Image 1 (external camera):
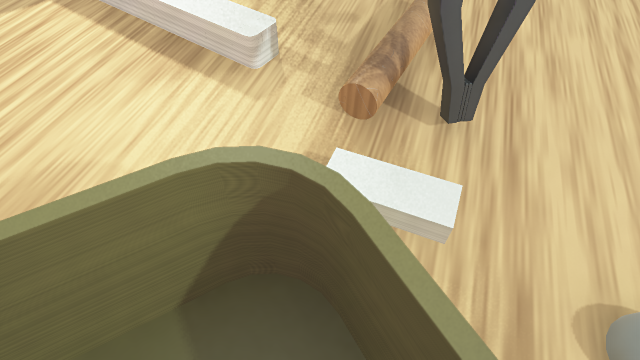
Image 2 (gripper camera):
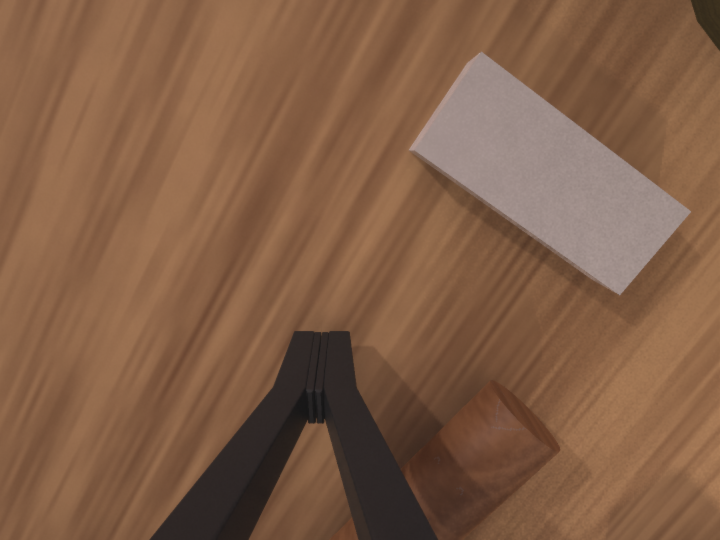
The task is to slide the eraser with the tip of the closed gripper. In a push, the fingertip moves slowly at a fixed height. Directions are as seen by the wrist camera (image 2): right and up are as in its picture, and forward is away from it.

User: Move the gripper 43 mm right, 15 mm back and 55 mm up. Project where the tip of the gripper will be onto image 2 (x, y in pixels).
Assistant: (503, 119)

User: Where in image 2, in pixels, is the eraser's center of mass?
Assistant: (543, 179)

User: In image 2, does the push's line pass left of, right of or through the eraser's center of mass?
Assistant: Left of it

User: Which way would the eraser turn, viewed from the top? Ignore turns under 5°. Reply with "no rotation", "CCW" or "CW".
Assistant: CW
